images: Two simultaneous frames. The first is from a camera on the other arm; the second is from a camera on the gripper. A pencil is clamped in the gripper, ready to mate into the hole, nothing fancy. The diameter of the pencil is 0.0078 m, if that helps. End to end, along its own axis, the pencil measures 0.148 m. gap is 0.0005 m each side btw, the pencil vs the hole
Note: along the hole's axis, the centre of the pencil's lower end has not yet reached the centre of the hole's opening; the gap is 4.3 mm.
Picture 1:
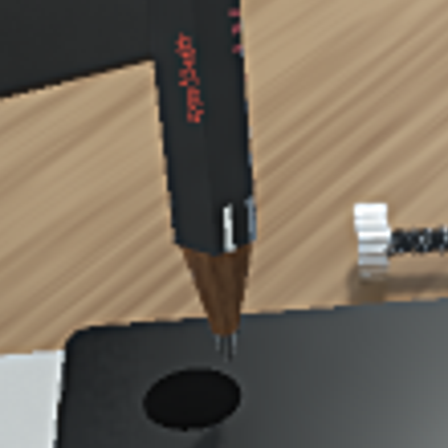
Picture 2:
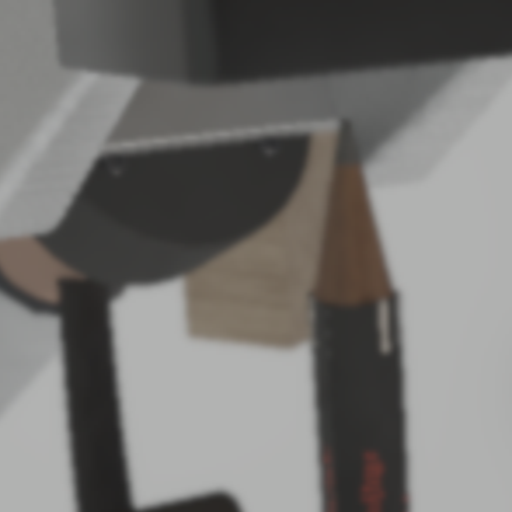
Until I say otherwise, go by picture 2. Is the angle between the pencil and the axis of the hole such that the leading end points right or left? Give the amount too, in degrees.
0°
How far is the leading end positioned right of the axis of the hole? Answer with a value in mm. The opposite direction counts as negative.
3.3
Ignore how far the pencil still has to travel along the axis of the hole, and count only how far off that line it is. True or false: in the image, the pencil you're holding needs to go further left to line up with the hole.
True
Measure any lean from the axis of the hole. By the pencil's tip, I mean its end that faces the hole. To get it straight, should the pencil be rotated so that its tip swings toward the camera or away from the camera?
Away from the camera
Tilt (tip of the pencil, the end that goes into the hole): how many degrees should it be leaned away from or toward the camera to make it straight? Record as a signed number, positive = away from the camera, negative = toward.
3°
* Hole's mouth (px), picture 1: (192, 398)
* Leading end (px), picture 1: (228, 358)
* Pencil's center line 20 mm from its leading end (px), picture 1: (210, 173)
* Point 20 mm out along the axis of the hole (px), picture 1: (166, 214)
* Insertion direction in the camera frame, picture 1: [-0.01, 0.79, 0.61]
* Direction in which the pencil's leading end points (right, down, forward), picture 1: [-0.04, 0.76, 0.65]
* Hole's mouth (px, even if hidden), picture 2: (299, 68)
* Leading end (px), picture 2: (344, 118)
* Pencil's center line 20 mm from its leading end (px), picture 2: (357, 354)
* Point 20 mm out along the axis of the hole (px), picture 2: (313, 314)
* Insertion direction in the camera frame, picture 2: [-0.08, -0.98, -0.20]
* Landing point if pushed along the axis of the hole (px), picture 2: (342, 64)
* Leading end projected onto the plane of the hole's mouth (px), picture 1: (232, 395)
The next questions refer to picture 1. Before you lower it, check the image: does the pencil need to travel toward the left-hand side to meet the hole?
Yes
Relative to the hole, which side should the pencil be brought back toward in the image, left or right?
Left
